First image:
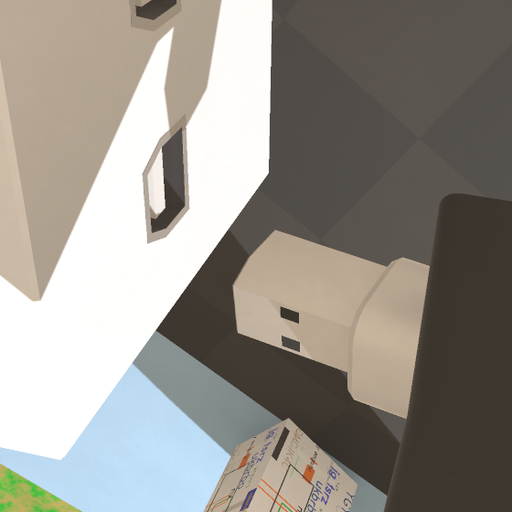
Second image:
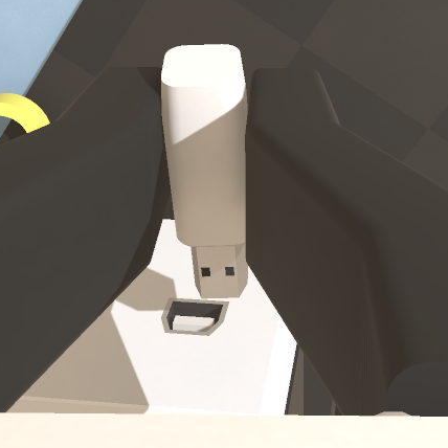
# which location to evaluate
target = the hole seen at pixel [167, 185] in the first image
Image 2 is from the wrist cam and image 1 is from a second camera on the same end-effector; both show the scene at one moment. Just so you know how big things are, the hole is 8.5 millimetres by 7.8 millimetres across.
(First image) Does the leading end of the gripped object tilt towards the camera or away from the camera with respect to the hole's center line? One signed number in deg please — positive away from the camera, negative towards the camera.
10

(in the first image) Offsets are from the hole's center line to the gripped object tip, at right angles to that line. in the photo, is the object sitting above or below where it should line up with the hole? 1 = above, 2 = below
2

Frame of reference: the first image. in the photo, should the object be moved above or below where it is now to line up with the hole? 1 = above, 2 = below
1

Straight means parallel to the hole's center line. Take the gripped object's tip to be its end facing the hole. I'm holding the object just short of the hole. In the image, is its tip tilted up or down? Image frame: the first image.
Up

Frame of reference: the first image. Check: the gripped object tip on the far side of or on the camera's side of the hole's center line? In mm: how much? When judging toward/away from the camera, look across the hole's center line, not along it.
0.6 mm to the camera's side

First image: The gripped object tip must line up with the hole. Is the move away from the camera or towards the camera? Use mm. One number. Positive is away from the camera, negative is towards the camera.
0.6

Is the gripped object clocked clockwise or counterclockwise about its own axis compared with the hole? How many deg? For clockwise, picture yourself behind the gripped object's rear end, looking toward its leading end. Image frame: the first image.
7 degrees counterclockwise
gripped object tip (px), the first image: x=254, y=285
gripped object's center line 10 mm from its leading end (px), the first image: x=353, y=319
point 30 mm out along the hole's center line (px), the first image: x=485, y=249
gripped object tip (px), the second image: x=221, y=281
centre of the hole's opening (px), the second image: x=193, y=316
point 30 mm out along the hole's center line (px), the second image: x=185, y=148
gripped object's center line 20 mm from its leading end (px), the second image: x=212, y=179
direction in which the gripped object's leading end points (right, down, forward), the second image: [0.04, 0.84, 0.54]
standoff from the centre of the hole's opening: 10.0 mm
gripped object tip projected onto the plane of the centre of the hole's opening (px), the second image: x=223, y=336
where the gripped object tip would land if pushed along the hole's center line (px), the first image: x=149, y=263

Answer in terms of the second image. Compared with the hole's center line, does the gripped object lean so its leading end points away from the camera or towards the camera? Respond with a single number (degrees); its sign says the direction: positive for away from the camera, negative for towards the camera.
12

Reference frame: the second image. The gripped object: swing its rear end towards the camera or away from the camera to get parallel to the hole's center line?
away
